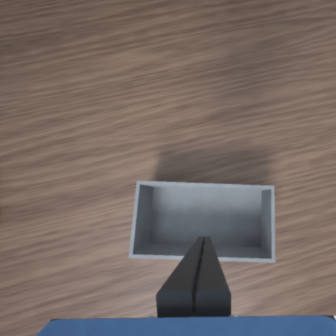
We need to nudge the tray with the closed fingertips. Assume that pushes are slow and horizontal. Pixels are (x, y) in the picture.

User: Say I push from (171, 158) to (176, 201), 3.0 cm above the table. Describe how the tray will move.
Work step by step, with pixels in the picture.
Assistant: In the picture, it goes mostly down.
The center of mass is at (205, 217).
The push's line passes left of the center of mass.
Pushing down, left of the center of mass, turns it counterclockwise.
Answer: It slides, and turns counterclockwise by about 20° (seen from above).
